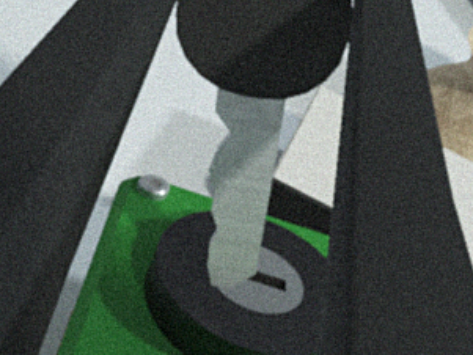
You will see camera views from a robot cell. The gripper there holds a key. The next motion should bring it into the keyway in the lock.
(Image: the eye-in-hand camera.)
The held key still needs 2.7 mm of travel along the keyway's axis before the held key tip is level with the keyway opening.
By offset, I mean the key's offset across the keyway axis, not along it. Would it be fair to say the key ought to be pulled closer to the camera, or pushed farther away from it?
pushed
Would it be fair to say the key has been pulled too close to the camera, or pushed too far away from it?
pulled
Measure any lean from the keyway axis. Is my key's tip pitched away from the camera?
Yes.
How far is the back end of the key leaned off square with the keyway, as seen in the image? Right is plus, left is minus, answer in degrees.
-11°
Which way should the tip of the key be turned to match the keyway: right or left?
Left
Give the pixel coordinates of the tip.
[221, 281]
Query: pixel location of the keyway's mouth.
[255, 276]
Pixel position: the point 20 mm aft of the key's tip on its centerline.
[242, 154]
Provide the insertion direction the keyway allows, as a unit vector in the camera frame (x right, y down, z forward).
[-0.36, 0.88, 0.31]
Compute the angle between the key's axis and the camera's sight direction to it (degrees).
52
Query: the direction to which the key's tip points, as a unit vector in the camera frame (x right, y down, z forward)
[-0.16, 0.93, 0.33]
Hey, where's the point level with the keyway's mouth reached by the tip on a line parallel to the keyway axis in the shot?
[215, 297]
